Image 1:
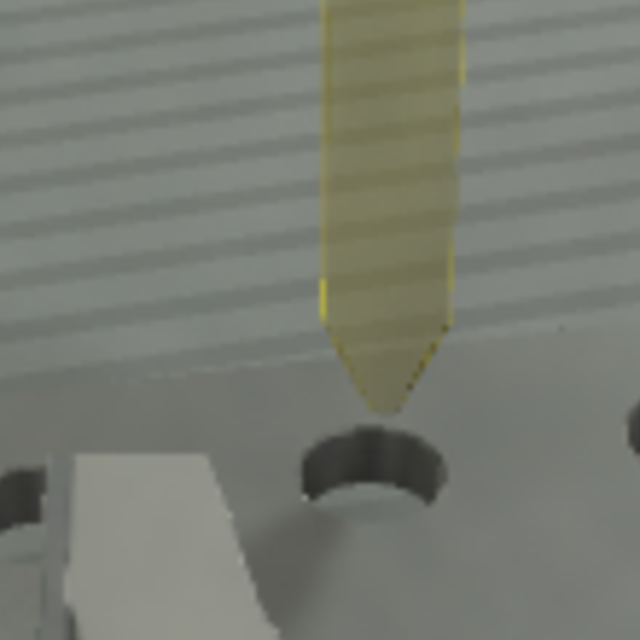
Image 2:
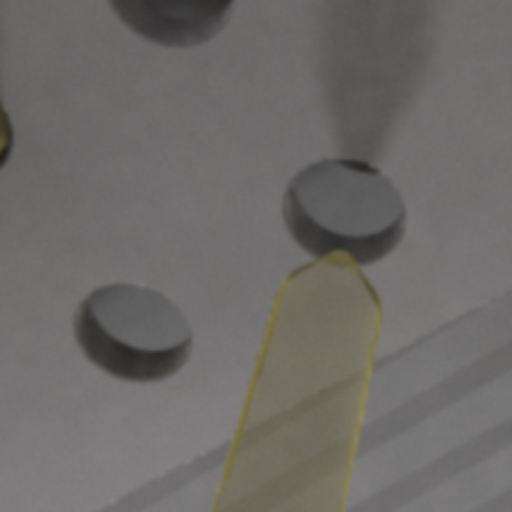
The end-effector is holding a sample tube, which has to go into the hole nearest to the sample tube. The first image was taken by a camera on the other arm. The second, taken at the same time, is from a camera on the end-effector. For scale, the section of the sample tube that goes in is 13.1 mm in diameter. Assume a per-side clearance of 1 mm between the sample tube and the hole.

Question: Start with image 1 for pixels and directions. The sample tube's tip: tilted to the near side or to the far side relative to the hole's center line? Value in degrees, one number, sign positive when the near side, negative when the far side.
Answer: 0

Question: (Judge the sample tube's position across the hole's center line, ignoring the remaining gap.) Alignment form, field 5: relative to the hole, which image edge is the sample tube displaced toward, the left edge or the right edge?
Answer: Right edge

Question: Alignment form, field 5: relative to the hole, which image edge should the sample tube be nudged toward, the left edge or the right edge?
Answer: Left edge

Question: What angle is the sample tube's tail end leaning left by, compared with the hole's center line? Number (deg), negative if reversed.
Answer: 0

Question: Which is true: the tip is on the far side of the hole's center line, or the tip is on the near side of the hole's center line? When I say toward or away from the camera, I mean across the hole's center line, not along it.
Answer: Far side

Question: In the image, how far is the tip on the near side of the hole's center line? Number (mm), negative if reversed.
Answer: -3.3
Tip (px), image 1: (383,406)
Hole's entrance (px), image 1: (371,473)
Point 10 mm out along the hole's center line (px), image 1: (372,397)
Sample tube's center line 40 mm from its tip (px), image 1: (392,77)
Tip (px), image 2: (340,261)
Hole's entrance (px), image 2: (344,213)
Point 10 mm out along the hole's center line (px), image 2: (334,251)
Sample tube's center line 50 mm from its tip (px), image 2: (281,498)
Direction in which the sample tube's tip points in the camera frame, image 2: [0.01, -0.61, 0.79]
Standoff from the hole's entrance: 6.3 mm
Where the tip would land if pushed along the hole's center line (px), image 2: (346,237)
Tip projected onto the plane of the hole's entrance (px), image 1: (382,453)
